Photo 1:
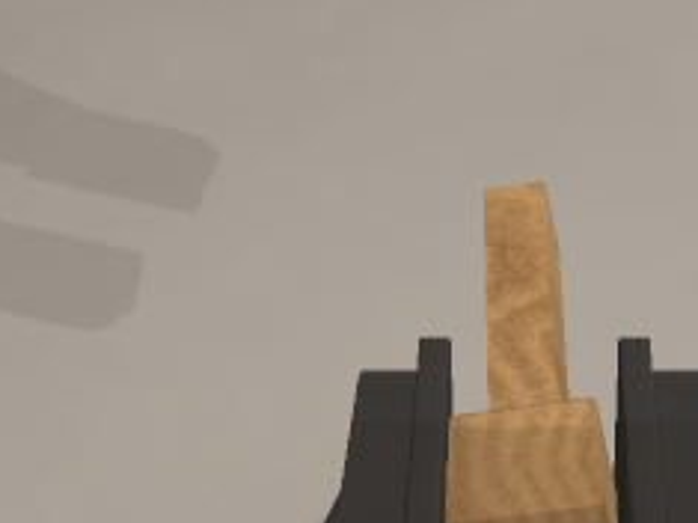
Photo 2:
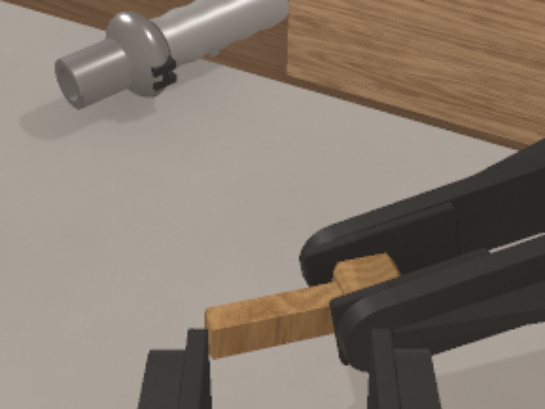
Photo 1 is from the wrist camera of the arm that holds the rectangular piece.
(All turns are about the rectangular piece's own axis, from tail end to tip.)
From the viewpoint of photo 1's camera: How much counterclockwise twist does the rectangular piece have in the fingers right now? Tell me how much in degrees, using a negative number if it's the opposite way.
+10

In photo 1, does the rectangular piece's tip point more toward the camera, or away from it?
Away

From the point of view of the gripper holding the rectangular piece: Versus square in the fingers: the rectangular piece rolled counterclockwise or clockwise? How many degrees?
Counterclockwise, 10 deg

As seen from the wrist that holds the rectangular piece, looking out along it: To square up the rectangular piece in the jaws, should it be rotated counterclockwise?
No

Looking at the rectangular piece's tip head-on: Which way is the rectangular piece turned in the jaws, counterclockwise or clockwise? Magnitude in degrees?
Clockwise, 10 deg
